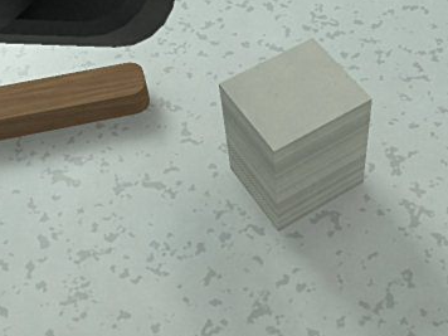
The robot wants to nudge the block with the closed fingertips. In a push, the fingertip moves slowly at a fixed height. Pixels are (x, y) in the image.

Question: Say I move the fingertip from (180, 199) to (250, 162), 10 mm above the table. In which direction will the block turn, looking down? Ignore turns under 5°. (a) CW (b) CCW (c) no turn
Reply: a
